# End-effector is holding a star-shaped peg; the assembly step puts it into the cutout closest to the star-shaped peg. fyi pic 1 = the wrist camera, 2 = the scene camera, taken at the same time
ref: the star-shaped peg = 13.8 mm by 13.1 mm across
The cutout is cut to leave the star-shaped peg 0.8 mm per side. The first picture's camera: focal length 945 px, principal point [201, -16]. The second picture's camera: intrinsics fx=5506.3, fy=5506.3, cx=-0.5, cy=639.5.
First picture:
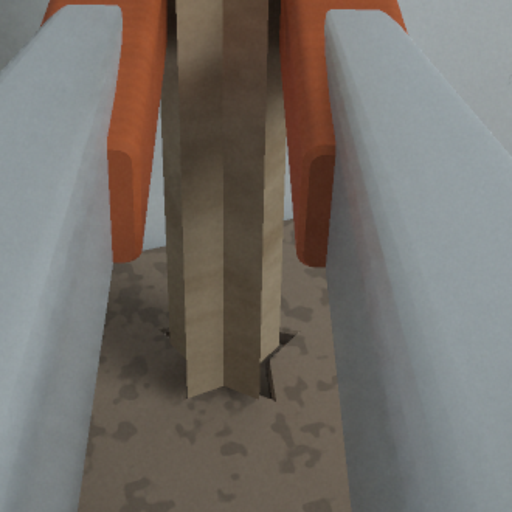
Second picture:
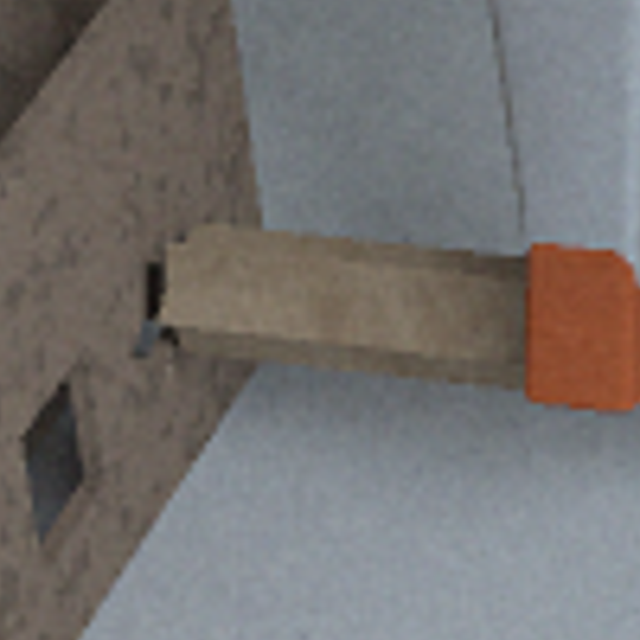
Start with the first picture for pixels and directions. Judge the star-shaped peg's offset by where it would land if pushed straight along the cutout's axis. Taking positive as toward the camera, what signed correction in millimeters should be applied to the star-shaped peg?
-3.1 mm
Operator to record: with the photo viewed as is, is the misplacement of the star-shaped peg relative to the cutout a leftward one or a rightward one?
Leftward
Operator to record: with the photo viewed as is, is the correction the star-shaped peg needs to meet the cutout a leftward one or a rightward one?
Rightward
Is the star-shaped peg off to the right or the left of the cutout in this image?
The left
